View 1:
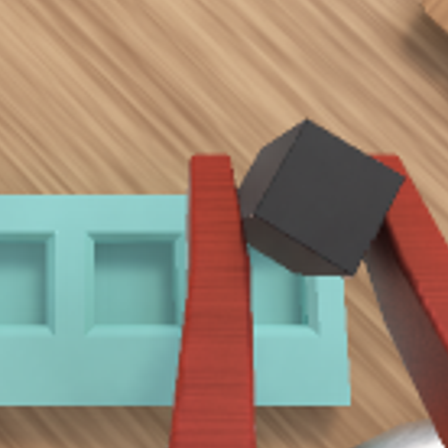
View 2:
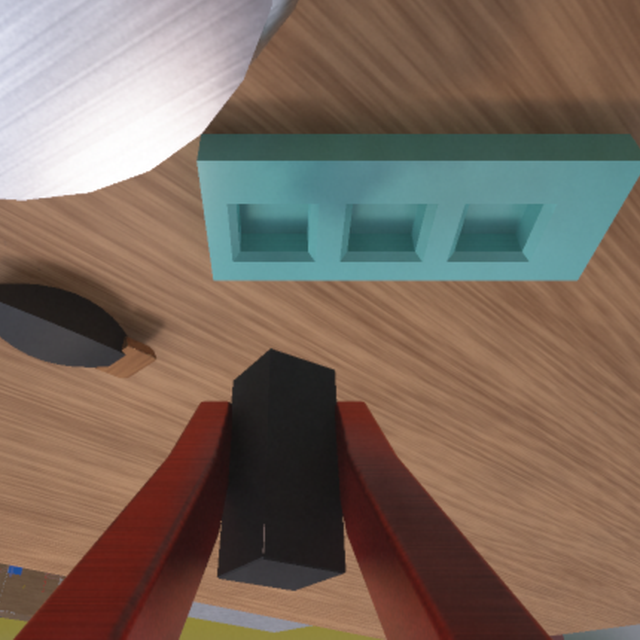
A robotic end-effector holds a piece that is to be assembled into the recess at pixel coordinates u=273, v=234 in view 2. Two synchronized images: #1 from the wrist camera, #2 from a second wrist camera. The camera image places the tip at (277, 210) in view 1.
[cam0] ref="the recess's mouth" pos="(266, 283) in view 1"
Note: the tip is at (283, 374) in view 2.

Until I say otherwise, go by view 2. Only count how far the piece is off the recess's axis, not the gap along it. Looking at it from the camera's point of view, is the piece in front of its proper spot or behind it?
behind
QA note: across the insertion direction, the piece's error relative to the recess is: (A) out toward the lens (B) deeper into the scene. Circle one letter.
B
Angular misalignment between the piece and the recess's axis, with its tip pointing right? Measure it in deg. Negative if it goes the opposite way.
1
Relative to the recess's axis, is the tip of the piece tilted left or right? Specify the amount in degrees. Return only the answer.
Right, 1°
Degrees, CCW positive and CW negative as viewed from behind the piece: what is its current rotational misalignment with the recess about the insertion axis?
-32°
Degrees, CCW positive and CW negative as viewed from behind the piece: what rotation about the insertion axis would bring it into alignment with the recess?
32°
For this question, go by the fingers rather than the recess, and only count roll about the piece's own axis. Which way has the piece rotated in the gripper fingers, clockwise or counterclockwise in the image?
Clockwise
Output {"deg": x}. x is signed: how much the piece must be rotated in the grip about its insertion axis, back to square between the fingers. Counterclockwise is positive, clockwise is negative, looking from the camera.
{"deg": 32}
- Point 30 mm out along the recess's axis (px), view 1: (294, 286)
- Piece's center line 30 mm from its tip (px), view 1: (315, 200)
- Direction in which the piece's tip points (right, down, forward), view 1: [-0.02, 0.25, 0.97]
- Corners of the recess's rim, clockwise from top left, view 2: (235, 209), (310, 209), (308, 257), (239, 257)
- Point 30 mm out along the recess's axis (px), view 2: (272, 341)
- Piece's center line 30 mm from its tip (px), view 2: (281, 519)
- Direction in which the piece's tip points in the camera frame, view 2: [0.02, -0.70, 0.71]
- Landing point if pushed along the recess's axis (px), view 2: (283, 268)
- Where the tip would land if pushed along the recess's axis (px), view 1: (252, 218)
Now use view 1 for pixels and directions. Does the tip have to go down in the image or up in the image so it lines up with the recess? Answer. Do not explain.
Down
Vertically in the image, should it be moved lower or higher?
Lower
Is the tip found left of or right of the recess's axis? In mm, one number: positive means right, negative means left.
-2.4
